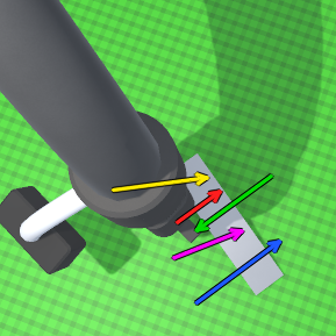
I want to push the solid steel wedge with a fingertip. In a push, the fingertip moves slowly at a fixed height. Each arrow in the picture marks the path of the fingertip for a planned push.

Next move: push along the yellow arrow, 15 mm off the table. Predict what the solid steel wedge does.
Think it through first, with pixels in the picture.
The push goes from [113, 190] to [206, 177].
In the picture, it goes mostly right.
The center of mass is at [215, 209].
The push's line passes above the center of mass.
Pushing right, above the center of mass, turns it clockwise.
Answer: It slides, and turns clockwise by about 30° (seen from above).
